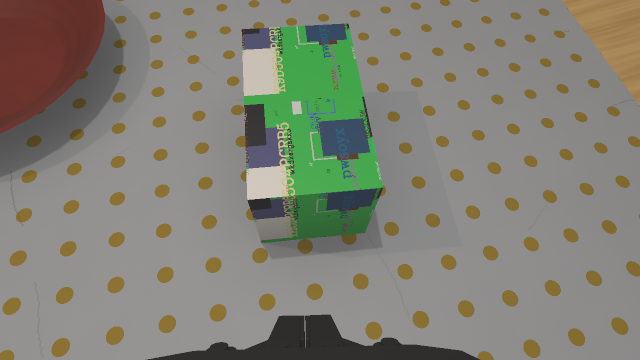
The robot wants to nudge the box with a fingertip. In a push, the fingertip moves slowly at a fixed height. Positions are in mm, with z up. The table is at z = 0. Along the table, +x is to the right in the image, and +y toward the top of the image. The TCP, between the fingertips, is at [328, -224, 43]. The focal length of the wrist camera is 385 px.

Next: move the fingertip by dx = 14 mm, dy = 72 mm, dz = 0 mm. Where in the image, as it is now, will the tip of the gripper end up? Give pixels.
[343, 143]

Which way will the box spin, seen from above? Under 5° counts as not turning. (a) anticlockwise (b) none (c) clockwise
a

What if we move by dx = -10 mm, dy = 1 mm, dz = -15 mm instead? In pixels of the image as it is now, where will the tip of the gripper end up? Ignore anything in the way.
[276, 330]
